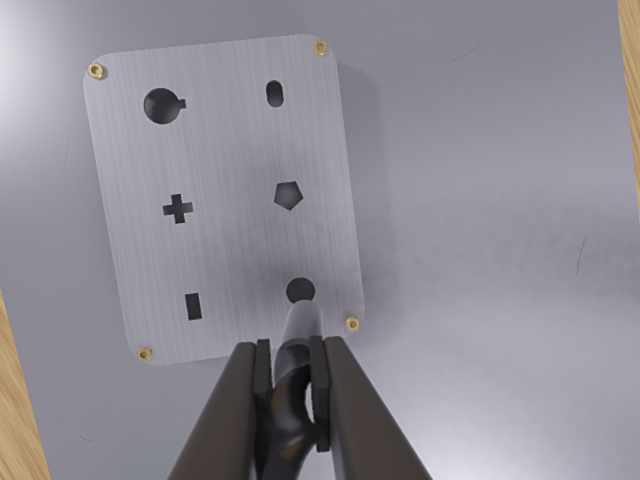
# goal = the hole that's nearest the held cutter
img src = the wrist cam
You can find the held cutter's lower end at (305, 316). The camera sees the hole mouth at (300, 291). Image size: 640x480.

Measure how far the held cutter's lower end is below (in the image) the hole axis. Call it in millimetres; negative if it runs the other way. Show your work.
Leading end at (305, 316), hole at (300, 291)
Gap along the axis ≈ 36.0 mm
Pushed straight in, it lands at (300, 291)
Its miss has a component of 0.5 px up in the image
Scale that way ≈ 2.64 px/mm
Offset = 0.5 / 2.64 = 0.2 mm
=> -0.2
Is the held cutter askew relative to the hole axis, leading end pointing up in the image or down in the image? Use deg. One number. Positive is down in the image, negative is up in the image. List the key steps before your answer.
Leading end at (305, 316)
50 mm back along its center line: (293, 394)
If it were straight, that would be at (319, 384)
The difference has a component of 9.5 px down in the image
At about 5.17 px/mm, that's 9.5 / 5.17 = 1.8 mm
Its rear end leans asin(1.8 / 50) = 2° that way, so its leading end points up in the image
=> -2
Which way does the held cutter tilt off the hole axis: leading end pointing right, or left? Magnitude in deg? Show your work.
Leading end at (305, 316)
50 mm back along its center line: (293, 394)
If it were straight, that would be at (319, 384)
The difference has a component of 25.3 px left
At about 5.36 px/mm, that's 25.3 / 5.36 = 4.7 mm
Its rear end leans asin(4.7 / 50) = 5° that way, so its leading end points right
=> Right, 5°
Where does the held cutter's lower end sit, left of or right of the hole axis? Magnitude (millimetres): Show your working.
Leading end at (305, 316), hole at (300, 291)
Gap along the axis ≈ 36.0 mm
Pushed straight in, it lands at (300, 291)
Its miss has a component of 0.1 px right
Scale that way ≈ 2.68 px/mm
Offset = 0.1 / 2.68 = 0.0 mm
=> 0.0 mm
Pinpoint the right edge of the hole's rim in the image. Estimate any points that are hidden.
(315, 291)
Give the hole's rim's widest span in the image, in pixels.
29 px
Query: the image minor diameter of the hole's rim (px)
29 px
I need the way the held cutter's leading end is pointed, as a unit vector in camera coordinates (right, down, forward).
[0.01, -0.13, 0.99]
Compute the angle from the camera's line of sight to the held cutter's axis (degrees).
17°
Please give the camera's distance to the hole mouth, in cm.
17.2 cm
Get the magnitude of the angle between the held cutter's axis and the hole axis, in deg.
6°
